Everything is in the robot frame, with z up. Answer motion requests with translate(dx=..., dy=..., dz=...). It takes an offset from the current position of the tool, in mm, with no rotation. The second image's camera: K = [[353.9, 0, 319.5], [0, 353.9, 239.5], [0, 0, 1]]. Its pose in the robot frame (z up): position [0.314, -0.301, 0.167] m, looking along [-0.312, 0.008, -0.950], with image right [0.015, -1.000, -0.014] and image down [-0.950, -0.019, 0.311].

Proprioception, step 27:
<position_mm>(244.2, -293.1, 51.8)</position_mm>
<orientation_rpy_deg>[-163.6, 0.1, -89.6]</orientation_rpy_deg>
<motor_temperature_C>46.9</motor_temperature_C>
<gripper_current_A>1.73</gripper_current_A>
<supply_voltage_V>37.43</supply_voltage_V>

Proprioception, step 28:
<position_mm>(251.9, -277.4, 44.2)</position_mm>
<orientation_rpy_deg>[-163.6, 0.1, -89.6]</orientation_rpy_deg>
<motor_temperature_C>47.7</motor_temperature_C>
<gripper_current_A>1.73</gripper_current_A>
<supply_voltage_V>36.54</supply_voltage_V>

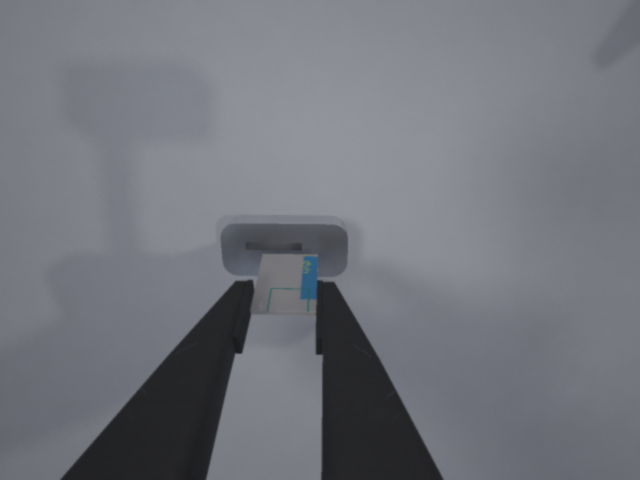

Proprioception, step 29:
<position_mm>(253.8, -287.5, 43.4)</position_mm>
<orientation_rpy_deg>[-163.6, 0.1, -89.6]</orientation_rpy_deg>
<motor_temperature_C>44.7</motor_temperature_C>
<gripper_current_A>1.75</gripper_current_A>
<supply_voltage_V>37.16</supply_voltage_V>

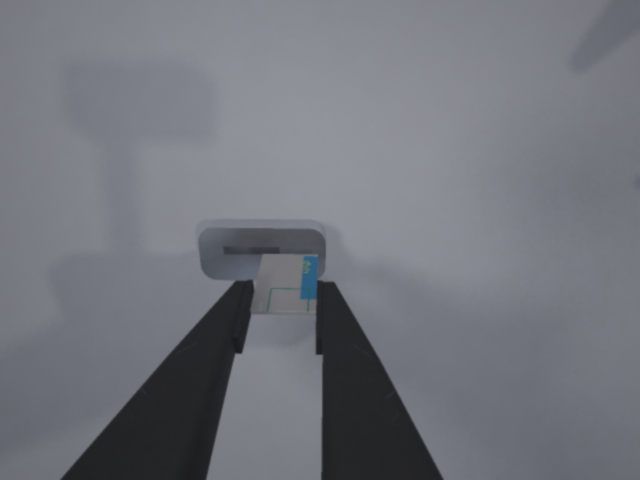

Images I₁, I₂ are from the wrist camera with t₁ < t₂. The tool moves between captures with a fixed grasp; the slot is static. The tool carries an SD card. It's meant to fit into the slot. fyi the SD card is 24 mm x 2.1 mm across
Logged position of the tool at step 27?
(244.2, -293.1, 51.8)
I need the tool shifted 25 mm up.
translate(dx=0.0, dy=0.0, dz=25.0)
